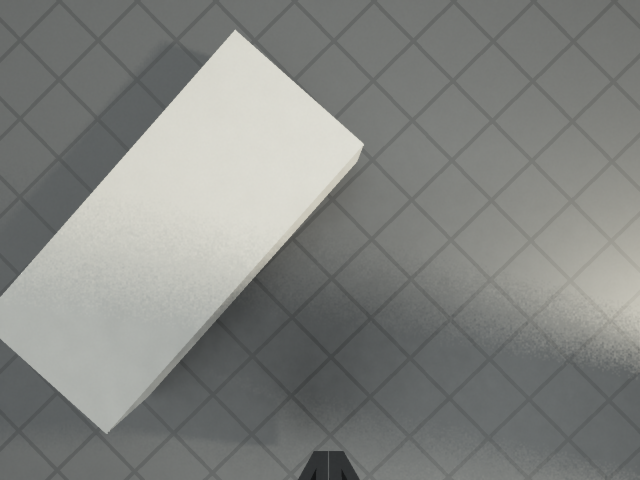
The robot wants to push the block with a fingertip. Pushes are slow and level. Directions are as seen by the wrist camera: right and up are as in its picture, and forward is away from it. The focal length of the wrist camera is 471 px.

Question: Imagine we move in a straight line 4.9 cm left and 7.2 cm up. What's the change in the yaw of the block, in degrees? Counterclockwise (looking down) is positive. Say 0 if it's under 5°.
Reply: -19

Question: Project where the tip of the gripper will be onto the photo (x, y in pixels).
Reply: (159, 226)

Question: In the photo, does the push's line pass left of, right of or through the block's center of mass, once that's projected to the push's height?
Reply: Left of it
